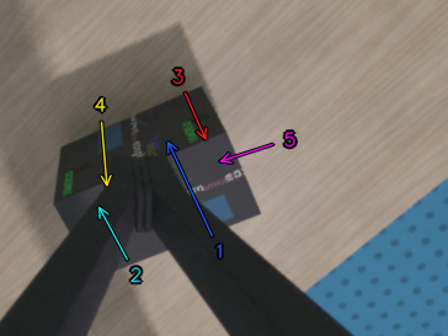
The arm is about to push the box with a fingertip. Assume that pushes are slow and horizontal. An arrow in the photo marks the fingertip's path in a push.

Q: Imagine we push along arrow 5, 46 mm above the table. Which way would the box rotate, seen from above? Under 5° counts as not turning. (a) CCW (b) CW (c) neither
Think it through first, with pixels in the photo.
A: The push goes from (272, 144) to (221, 161).
In the photo, it goes mostly left.
The center of mass is at (151, 177). Projected to the push's height, it's at (152, 183).
The push's line passes through the center of mass.
Pushing left, through the center of mass, slides it with almost no turn.
Answer: c
